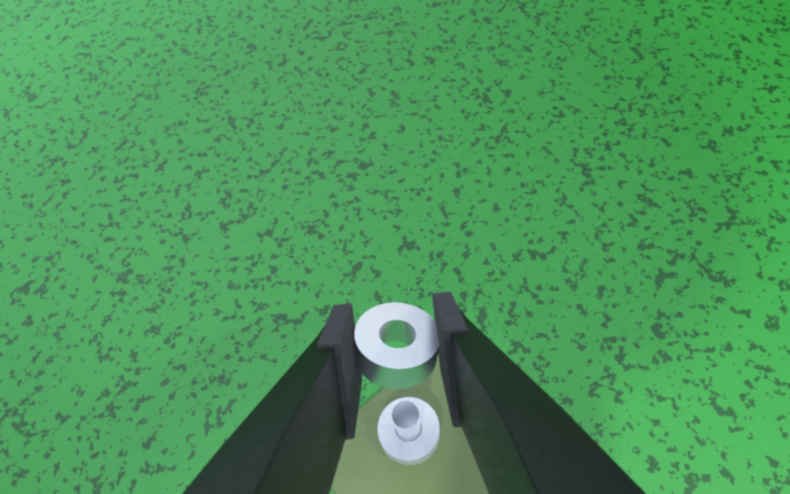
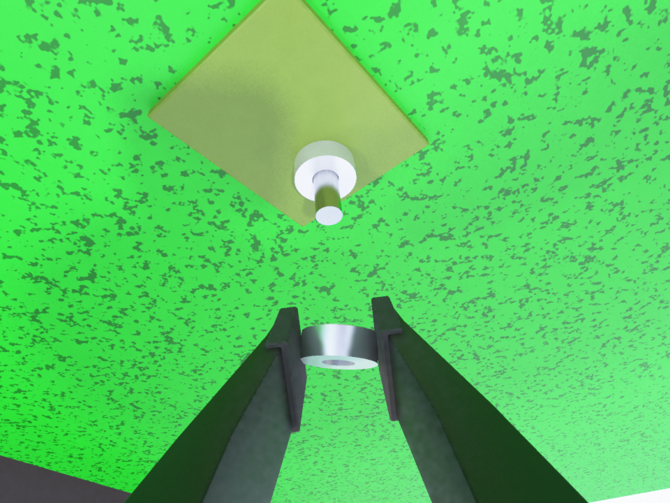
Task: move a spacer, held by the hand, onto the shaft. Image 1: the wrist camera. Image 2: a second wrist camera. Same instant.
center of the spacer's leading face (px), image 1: (395, 354)
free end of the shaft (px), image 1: (405, 414)
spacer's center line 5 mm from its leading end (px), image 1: (396, 343)
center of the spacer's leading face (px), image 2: (340, 333)
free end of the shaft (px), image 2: (329, 215)
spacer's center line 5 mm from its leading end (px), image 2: (339, 349)
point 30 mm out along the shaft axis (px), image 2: (335, 282)
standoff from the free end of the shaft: 46 mm
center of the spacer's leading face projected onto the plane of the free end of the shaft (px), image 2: (329, 225)
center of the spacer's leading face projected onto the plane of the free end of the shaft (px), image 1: (405, 400)
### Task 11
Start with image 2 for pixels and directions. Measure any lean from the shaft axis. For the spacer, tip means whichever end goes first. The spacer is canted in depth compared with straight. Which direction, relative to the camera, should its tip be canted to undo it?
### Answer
Away from the camera
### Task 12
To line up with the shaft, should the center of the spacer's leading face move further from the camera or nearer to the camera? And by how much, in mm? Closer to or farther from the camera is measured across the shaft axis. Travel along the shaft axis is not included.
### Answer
5 mm nearer
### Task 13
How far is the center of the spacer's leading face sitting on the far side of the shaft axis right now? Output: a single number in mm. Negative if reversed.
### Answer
5
